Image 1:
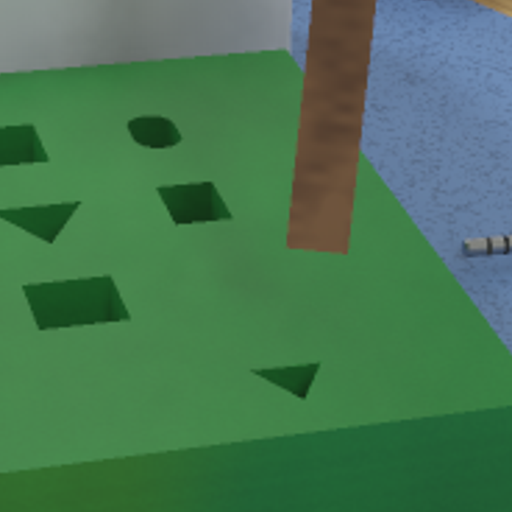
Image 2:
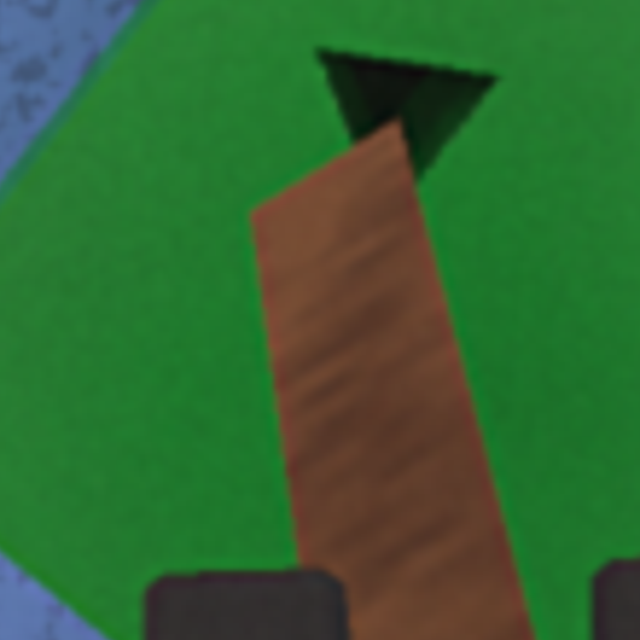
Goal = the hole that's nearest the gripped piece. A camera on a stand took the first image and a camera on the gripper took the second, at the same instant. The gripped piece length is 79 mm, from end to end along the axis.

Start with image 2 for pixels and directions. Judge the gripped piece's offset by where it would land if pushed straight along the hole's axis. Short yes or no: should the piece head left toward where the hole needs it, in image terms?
No

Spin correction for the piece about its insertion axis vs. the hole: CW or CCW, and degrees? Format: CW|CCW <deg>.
CW 41.2

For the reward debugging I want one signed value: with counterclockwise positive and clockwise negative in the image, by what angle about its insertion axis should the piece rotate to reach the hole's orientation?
-41.2°

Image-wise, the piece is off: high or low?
Low

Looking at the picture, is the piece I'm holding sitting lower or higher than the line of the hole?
lower

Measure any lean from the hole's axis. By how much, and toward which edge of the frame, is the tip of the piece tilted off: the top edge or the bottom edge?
14.3° toward the top edge

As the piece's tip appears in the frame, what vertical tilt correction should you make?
Tip tilted down

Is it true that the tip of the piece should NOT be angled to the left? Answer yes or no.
yes

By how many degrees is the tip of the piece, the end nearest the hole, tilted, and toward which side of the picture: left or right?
5.2° to the left
